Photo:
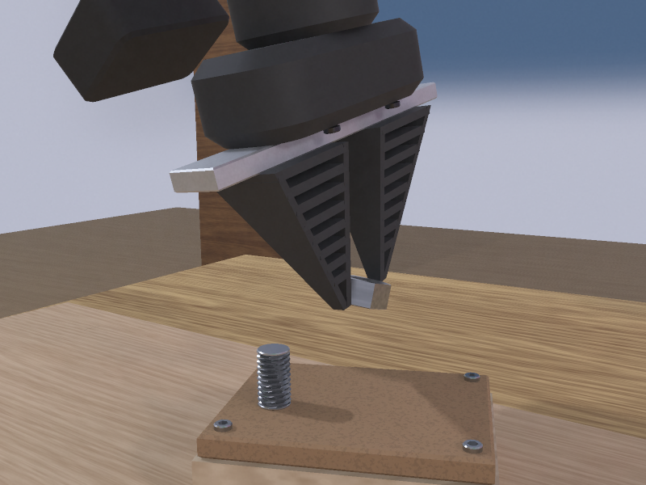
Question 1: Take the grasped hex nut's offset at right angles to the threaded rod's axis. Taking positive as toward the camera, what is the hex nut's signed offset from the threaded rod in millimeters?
-32.3 mm
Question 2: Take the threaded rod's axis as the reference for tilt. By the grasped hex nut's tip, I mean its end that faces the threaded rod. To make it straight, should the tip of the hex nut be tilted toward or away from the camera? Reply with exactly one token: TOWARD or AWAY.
AWAY
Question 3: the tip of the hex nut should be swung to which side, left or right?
right
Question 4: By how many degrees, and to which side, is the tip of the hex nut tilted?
12° to the left
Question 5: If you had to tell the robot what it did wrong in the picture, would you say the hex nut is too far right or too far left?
I'd say it's too far right.
